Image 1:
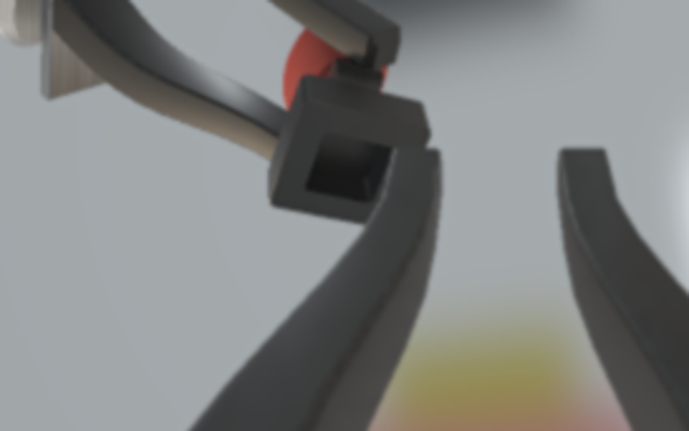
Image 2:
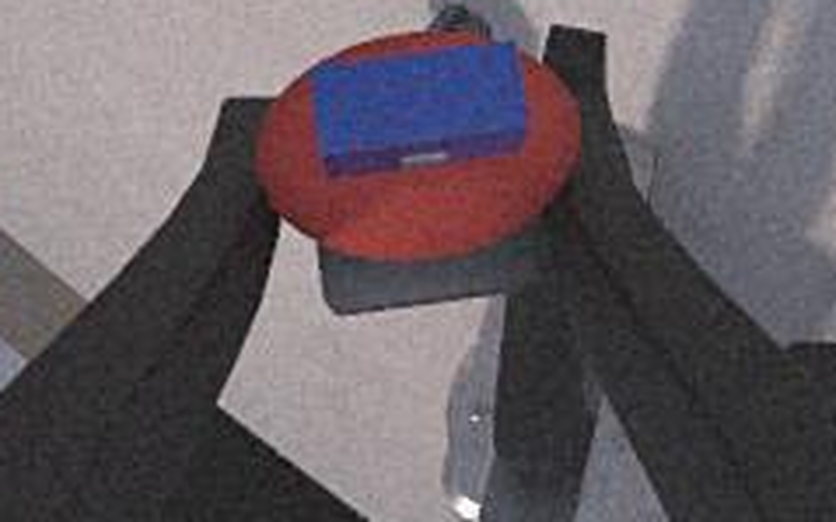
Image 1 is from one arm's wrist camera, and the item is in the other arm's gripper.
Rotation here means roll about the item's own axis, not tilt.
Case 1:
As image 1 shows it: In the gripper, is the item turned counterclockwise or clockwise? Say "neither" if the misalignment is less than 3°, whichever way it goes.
Clockwise

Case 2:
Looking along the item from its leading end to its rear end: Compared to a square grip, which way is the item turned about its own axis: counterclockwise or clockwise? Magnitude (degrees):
Clockwise, 8°

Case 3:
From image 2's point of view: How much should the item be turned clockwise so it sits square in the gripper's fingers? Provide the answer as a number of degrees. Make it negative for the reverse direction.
+8

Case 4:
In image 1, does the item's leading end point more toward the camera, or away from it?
Toward

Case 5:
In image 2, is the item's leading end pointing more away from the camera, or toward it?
Away
